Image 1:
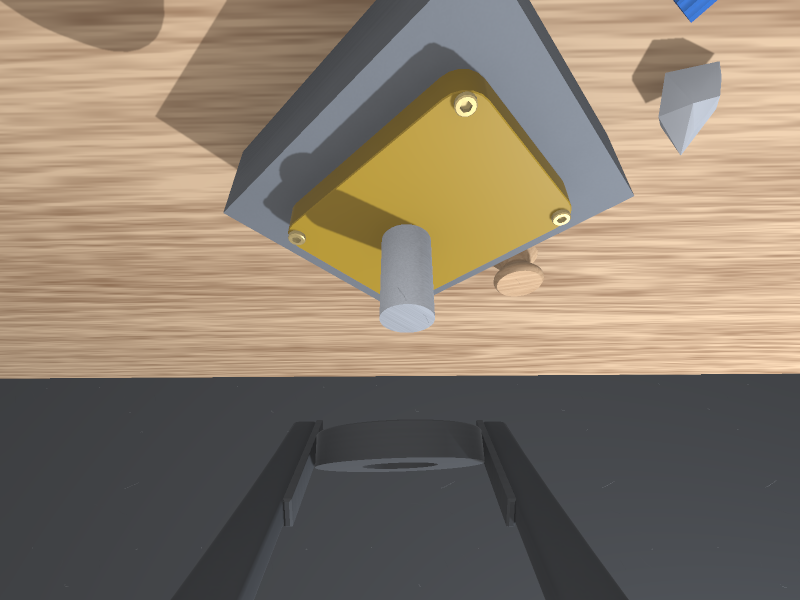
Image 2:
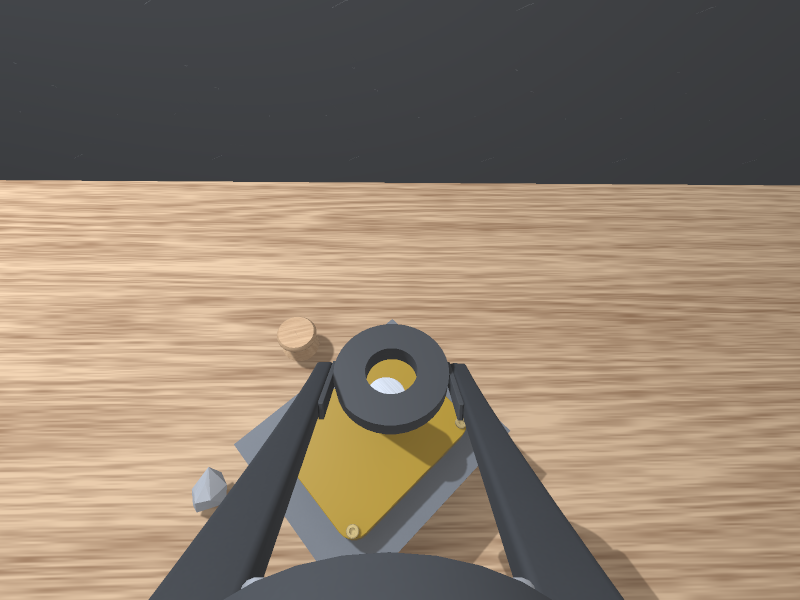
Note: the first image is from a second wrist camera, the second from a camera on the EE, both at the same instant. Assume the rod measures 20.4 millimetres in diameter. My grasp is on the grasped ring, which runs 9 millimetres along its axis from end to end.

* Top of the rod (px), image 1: (407, 319)
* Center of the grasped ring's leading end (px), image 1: (399, 433)
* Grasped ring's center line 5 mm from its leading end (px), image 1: (399, 452)
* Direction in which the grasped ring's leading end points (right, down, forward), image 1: [-0.03, -0.90, 0.43]
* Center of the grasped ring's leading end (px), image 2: (391, 380)
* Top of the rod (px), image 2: (385, 395)
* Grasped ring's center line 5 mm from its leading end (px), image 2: (391, 374)
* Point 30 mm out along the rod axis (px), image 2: (385, 373)
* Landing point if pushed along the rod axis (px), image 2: (391, 413)
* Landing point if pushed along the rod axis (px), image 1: (399, 305)
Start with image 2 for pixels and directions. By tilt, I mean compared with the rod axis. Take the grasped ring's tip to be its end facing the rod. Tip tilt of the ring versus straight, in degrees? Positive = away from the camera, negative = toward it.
-8°
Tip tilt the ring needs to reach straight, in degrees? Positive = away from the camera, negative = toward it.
+8°
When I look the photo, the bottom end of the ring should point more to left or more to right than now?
left
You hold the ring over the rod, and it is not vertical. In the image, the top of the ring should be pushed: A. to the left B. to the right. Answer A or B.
B
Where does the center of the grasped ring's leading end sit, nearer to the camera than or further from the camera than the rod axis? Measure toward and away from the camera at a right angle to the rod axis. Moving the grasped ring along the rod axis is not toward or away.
Nearer
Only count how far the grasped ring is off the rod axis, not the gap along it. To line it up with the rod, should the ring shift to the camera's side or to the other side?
the other side
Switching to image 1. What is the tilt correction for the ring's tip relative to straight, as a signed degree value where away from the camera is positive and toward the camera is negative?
+8°
